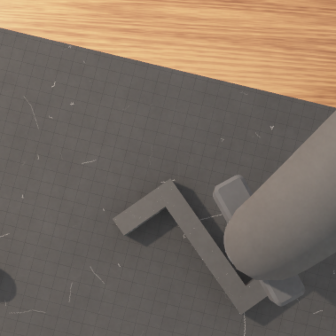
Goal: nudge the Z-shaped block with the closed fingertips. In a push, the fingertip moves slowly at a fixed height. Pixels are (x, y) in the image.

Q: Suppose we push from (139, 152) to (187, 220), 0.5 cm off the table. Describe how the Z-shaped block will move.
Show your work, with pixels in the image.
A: In the image, it goes mostly down.
The center of mass is at (205, 246).
The push's line passes through the center of mass.
Pushing down, through the center of mass, slides it with almost no turn.
Answer: It slides along with almost no turn.
